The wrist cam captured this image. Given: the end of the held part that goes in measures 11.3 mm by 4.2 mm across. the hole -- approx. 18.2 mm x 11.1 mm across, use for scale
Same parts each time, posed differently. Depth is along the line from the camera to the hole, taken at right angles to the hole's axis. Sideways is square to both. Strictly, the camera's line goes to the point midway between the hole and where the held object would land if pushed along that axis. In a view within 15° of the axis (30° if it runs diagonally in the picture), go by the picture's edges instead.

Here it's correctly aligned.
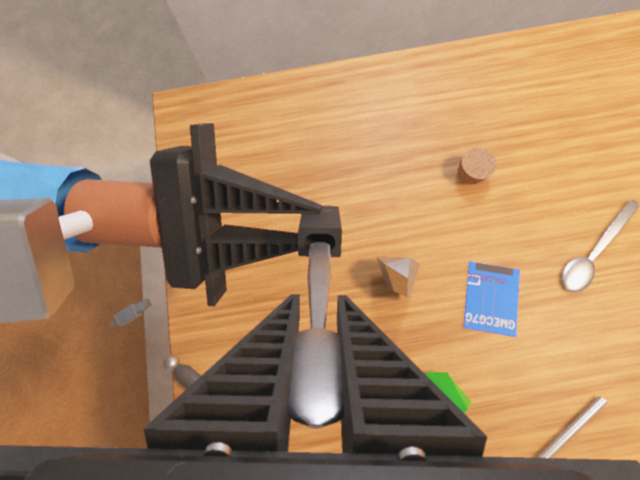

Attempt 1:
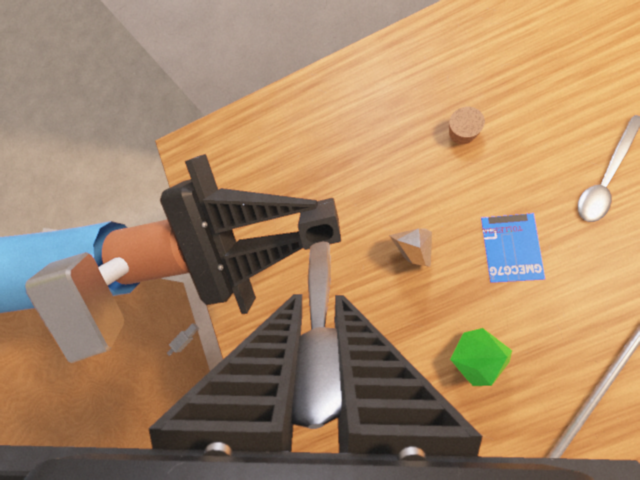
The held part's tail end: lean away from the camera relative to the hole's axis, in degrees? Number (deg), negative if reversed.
0.0
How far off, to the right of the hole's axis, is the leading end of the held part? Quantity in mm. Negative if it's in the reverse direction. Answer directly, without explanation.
0.5
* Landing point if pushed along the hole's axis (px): [320, 230]

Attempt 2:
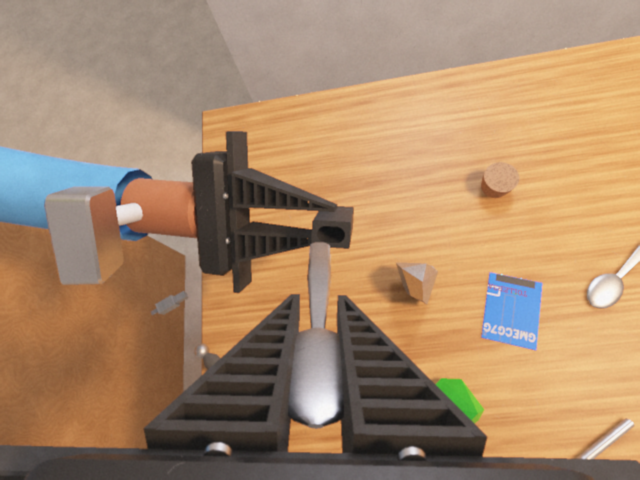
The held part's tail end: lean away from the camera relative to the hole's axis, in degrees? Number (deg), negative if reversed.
1.1
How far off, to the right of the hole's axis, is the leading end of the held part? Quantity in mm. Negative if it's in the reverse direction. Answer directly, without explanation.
-4.0
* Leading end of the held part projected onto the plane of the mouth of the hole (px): [325, 230]

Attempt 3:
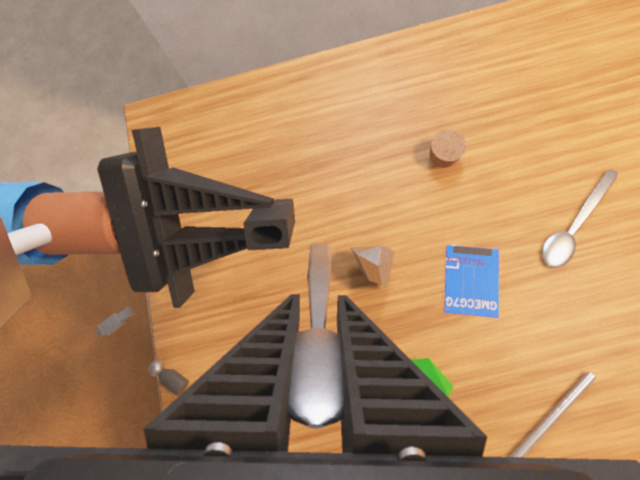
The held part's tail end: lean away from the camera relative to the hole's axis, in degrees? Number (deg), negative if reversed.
0.0
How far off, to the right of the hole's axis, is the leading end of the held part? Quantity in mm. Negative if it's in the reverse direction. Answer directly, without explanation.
31.1
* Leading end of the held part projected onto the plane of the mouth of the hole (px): [320, 241]

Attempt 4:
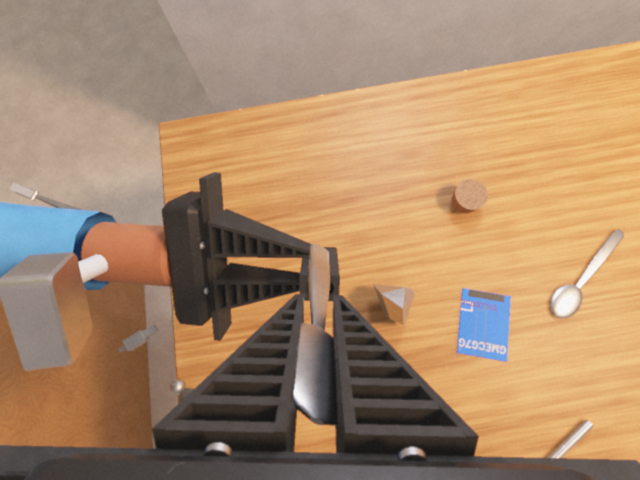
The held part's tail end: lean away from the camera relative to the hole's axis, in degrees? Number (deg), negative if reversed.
-1.2
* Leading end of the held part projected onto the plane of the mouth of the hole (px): [319, 241]

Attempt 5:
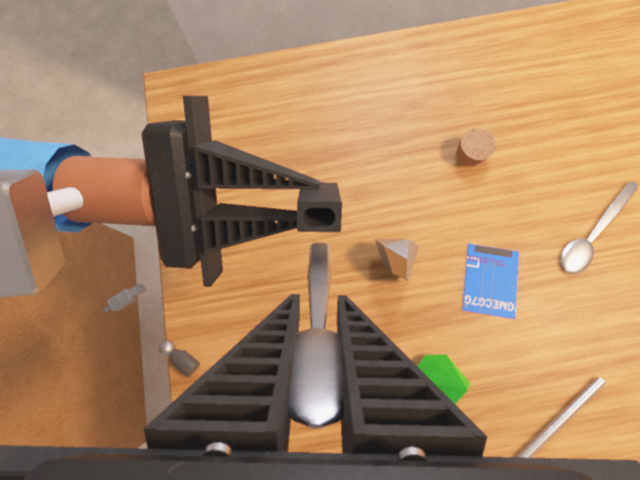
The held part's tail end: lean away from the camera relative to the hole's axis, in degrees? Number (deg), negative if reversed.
-1.1
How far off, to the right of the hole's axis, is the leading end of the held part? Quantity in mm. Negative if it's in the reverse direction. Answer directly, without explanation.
0.0
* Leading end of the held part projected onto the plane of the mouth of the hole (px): [319, 242]
